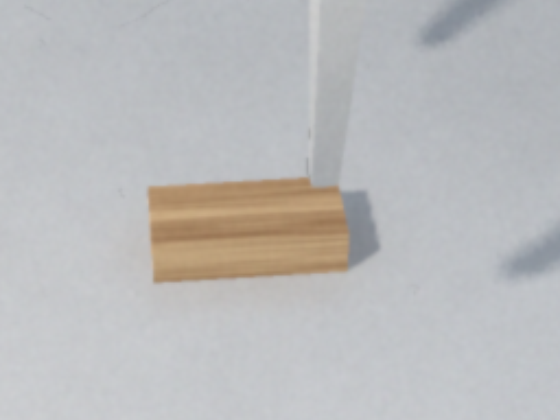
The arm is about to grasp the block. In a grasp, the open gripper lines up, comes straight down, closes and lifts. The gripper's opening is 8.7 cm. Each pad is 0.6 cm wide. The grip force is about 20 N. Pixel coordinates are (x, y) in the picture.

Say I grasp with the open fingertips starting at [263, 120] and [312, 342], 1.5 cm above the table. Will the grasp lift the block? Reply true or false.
false
